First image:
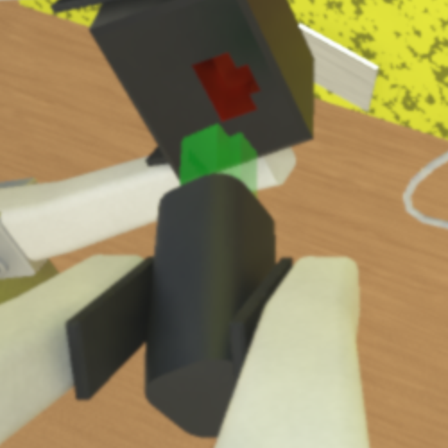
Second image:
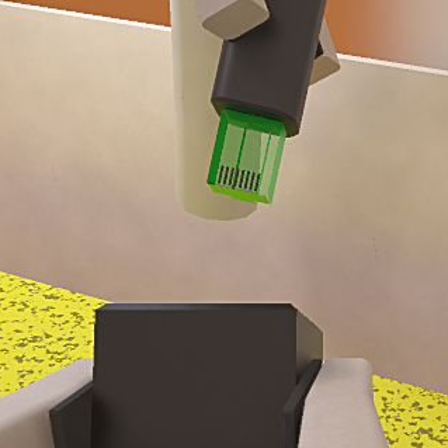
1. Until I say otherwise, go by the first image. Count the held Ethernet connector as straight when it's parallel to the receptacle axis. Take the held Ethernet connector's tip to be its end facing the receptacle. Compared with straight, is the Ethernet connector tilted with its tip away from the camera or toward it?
It's tilted with its tip toward the camera.

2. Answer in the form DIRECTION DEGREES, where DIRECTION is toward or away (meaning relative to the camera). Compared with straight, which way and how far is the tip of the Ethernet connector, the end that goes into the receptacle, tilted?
toward 10

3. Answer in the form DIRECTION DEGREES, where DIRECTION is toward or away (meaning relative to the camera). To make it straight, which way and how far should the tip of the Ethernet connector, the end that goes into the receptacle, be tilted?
away 10

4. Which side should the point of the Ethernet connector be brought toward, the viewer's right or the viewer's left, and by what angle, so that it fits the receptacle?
The viewer's right, 5°

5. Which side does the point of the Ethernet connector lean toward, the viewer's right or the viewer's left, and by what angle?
The viewer's left, 5°

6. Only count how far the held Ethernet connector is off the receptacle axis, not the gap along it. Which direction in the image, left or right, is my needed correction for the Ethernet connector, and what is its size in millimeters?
Left, 1.2 mm

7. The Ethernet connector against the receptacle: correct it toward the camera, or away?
toward the camera

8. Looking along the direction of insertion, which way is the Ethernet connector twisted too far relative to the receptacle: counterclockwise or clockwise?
counterclockwise

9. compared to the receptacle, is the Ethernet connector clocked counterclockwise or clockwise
counterclockwise
